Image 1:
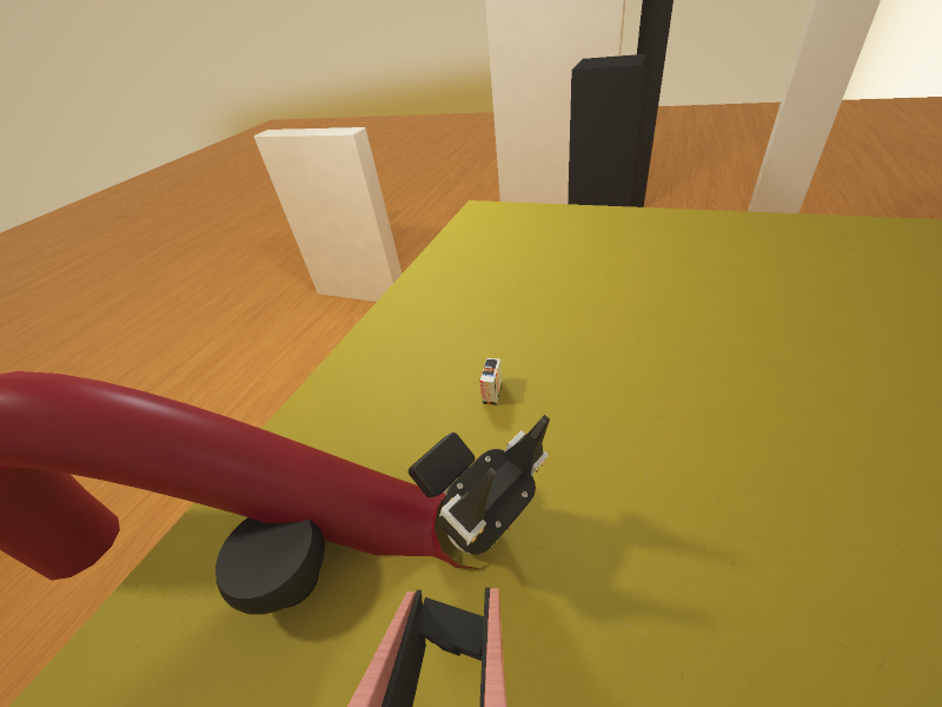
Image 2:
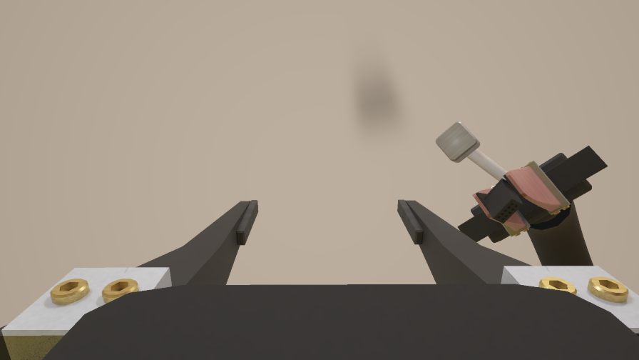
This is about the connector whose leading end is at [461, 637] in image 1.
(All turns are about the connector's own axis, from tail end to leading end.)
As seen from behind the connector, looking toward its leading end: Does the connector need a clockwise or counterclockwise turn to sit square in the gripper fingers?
counterclockwise

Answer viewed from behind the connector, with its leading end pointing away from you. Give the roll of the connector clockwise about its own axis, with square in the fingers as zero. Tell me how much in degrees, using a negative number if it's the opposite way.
18.0

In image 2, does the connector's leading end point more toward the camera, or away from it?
toward

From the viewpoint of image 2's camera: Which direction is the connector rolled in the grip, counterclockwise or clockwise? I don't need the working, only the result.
counterclockwise

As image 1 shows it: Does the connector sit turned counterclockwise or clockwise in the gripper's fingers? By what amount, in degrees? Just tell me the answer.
clockwise, 18.0°
